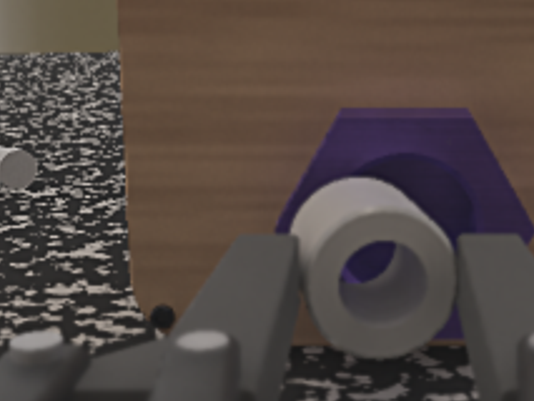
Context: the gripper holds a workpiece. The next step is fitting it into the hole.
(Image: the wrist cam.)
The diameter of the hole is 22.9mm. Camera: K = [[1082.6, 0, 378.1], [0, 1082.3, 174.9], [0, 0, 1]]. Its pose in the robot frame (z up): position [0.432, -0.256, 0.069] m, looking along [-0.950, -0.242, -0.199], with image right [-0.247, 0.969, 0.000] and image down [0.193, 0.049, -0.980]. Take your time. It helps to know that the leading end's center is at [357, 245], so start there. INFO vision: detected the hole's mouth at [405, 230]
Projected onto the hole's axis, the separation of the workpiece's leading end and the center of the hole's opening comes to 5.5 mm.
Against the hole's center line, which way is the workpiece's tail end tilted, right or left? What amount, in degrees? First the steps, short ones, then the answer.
Leading end at [357, 245]
20 mm back along its center line: [379, 278]
If it were straight, that would be at [354, 284]
The difference has a component of 24.9 px right
At about 7.33 px/mm, that's 24.9 / 7.33 = 3.4 mm
Its tail end leans asin(3.4 / 20) = 10° that way, so its leading end points left
So: 10 degrees right
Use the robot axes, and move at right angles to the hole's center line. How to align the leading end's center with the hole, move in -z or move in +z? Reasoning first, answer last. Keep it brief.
Move right ≈ 7.6 mm, along [-0.25, 0.97, 0.00]
Move down in the image ≈ -0.9 mm, along [0.00, 0.00, -1.00]
z: 7.6 × 0.0 + -0.9 × -1.0 = 0.9 mm
So: +z
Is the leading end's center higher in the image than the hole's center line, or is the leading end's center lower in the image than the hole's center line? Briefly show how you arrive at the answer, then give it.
Leading end at [357, 245], hole at [405, 230]
Gap along the axis ≈ 5.5 mm
Pushed straight in, it lands at [357, 236]
Its miss has a component of 5.5 px down in the image
Scale that way ≈ 6.08 px/mm
Offset = 5.5 / 6.08 = 0.9 mm
So: Lower
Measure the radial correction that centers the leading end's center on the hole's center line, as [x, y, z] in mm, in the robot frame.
[-1.9, 7.3, 0.9]
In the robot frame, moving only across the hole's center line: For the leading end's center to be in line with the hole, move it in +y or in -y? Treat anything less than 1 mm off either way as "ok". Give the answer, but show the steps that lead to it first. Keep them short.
Move right ≈ 7.6 mm, along [-0.25, 0.97, 0.00]
Move down in the image ≈ -0.9 mm, along [0.00, 0.00, -1.00]
y: 7.6 × 0.97 + -0.9 × 0.0 = 7.4 mm
So: +y
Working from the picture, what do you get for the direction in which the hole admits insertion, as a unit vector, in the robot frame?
[-0.97, -0.25, 0.00]
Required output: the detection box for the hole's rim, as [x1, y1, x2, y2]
[334, 160, 476, 299]
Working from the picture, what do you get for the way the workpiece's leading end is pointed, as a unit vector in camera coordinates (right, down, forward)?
[-0.17, -0.16, 0.97]
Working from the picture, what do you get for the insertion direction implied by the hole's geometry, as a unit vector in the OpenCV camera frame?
[0.00, -0.20, 0.98]
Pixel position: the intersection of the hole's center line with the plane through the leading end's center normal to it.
[406, 239]
